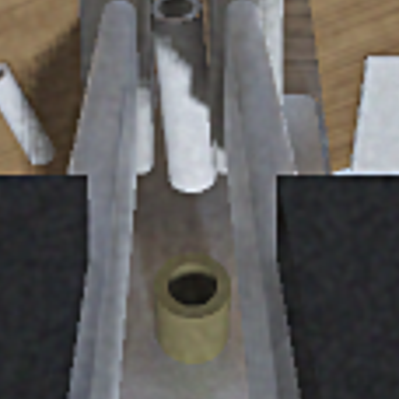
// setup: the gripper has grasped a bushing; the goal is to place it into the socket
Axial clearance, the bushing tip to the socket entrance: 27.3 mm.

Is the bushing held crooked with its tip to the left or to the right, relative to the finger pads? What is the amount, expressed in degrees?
Right, 4.0°
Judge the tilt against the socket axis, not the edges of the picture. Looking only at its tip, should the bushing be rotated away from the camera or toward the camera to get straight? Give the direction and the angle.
Away from the camera, 4.3°
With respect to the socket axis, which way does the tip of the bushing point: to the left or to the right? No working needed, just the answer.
Right
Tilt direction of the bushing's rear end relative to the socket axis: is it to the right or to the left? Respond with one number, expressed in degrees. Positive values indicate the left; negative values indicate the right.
4.0
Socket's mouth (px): (192, 284)
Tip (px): (192, 174)
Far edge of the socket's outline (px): (192, 263)
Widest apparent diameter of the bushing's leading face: 47 px
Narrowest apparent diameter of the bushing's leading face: 34 px
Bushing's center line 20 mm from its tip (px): (182, 69)
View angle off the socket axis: 34.6°
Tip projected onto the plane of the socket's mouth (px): (192, 285)
